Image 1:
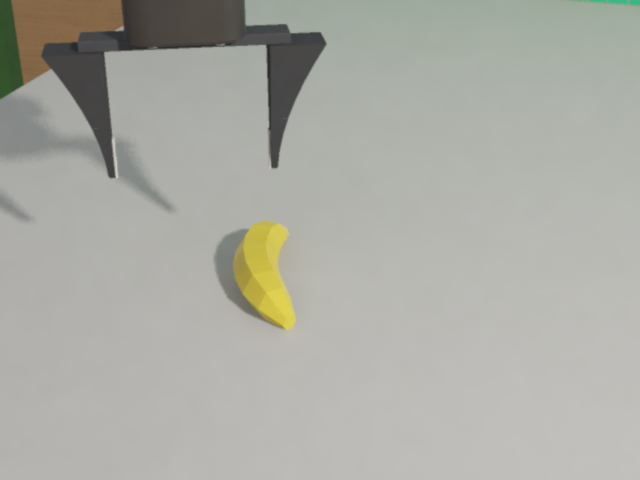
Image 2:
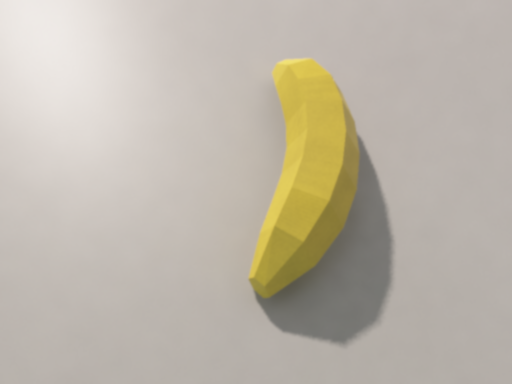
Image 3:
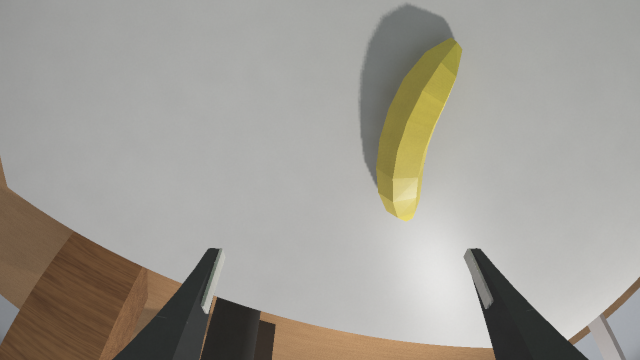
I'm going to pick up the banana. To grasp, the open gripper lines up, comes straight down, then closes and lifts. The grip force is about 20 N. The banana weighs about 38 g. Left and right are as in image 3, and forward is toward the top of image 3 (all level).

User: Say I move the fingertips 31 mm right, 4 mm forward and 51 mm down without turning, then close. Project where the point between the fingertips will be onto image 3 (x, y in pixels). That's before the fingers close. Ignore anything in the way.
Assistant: [407, 167]

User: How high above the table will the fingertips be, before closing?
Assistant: 28 mm

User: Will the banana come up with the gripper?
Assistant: No.

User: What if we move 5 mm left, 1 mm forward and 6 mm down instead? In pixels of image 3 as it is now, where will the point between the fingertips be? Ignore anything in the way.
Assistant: [334, 240]

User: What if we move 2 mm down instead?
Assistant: [349, 253]
